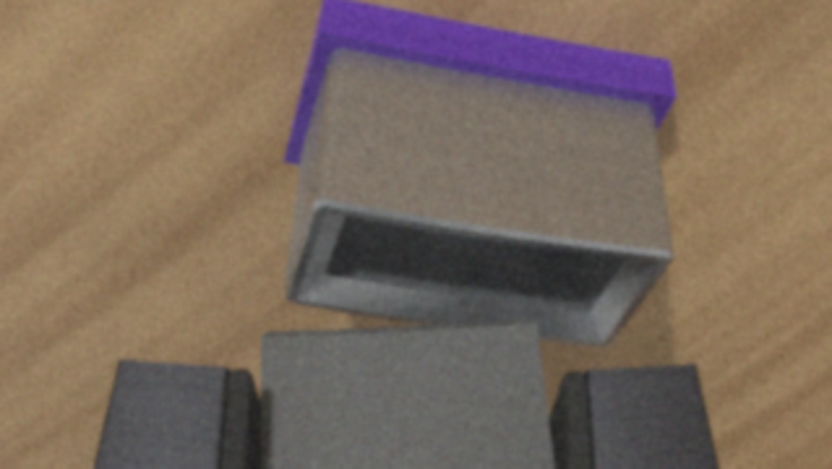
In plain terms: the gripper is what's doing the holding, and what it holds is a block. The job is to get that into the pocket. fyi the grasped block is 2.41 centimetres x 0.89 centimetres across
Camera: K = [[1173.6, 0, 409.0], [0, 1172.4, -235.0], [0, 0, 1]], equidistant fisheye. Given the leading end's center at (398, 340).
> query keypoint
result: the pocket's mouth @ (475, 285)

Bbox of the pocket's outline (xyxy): [322, 230, 631, 330]
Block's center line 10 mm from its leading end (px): (404, 443)
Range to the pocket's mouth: 10.7 cm
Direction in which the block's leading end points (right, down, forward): [-0.06, -0.67, 0.74]
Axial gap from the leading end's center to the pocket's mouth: 2.8 mm
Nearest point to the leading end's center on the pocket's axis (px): (475, 311)
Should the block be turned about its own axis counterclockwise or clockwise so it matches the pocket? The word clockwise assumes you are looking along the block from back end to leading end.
Clockwise
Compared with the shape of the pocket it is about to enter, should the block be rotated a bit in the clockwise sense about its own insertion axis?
Yes
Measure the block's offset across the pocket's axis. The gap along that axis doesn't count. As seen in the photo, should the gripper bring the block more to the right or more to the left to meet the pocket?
It should bring it more to the right.
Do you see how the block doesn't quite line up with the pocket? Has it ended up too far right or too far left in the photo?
It's ended up too far left.
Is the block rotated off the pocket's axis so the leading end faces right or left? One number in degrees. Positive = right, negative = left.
-5
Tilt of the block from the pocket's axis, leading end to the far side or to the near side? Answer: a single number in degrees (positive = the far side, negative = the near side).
-10
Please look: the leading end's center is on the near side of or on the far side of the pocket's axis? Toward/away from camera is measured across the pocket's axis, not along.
Far side
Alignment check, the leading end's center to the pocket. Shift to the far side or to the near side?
Near side
